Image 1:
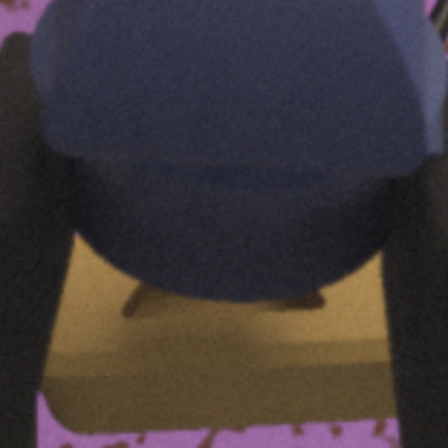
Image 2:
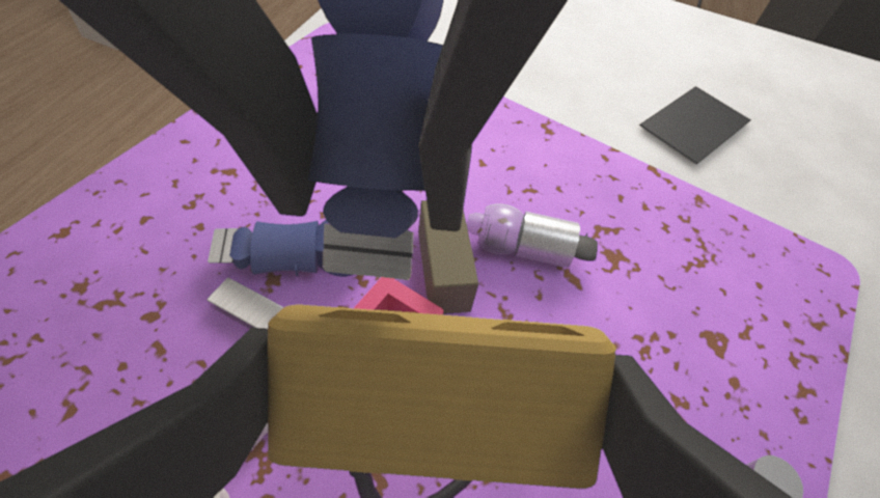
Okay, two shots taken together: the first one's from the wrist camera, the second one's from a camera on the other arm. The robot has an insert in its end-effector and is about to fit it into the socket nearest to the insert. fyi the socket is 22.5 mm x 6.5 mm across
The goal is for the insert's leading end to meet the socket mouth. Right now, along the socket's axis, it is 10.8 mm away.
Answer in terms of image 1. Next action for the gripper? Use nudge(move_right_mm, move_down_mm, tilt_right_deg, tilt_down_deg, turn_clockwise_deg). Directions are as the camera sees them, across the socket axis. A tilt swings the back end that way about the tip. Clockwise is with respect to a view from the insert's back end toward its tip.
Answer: nudge(-0.3, 0.0, 0, 0, -6)
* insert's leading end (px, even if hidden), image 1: (226, 256)
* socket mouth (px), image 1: (222, 284)
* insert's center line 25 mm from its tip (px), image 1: (231, 178)
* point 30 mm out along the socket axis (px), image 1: (225, 199)
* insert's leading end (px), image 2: (369, 273)
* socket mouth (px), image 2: (366, 315)
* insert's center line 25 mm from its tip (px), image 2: (374, 168)
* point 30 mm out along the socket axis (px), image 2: (371, 193)
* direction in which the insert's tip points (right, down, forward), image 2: [-0.07, 0.98, 0.20]
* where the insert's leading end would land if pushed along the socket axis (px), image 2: (367, 315)
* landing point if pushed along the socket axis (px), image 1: (225, 284)
